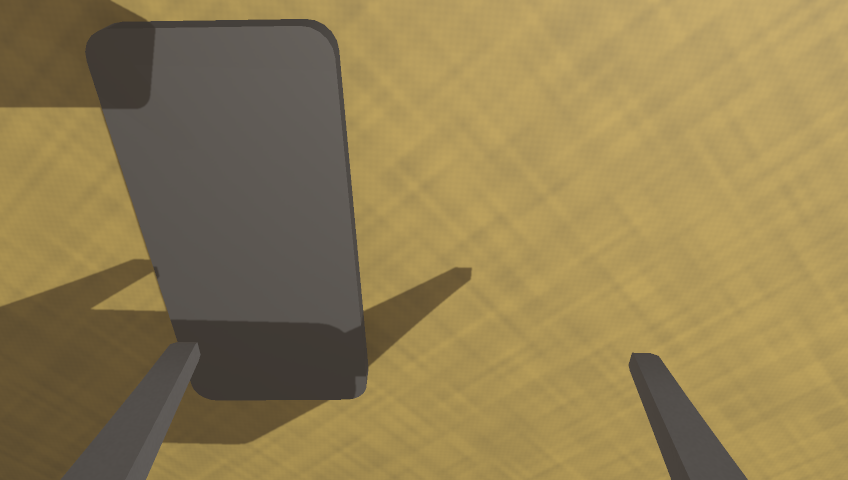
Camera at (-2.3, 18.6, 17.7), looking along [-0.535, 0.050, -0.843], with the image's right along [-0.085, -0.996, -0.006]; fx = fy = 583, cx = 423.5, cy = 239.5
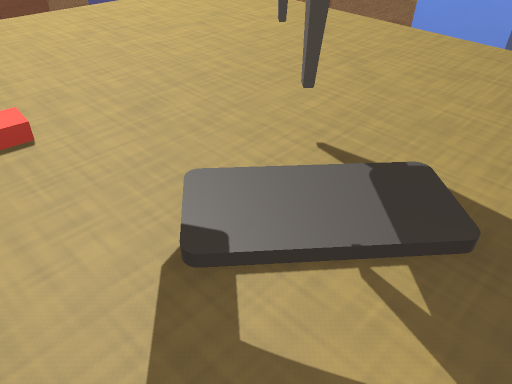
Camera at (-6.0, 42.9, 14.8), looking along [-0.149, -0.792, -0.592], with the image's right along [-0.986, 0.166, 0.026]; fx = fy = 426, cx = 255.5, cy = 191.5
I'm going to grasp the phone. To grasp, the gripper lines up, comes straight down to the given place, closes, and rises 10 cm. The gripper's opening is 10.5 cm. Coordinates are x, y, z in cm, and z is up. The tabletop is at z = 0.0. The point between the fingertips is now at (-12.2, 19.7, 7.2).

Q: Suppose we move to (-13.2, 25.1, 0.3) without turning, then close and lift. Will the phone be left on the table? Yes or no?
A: No
